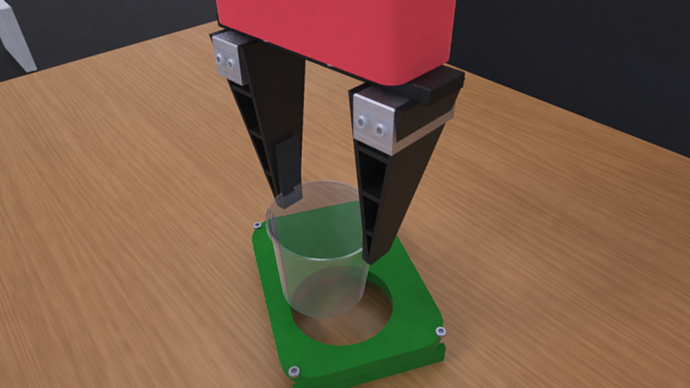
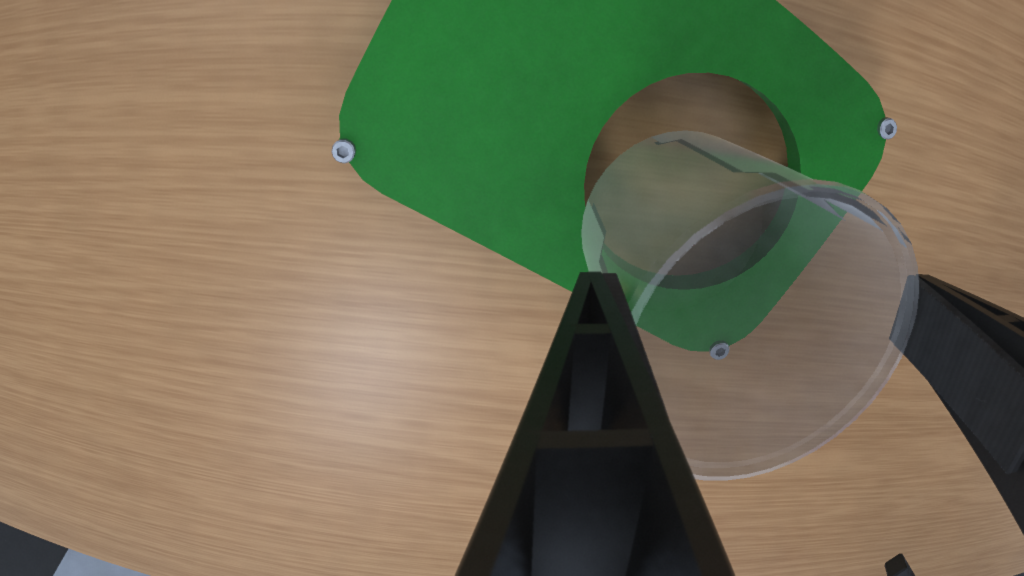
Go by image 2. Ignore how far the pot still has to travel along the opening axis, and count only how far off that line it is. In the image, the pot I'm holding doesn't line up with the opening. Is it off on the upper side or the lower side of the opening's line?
lower
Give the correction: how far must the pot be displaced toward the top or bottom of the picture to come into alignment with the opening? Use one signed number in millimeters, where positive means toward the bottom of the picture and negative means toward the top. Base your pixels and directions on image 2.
-5.0 mm
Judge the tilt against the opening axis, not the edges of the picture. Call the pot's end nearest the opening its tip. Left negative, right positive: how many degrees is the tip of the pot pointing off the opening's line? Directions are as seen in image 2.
-5.1°
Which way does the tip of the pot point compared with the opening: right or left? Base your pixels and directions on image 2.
Left
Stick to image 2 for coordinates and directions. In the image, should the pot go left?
No
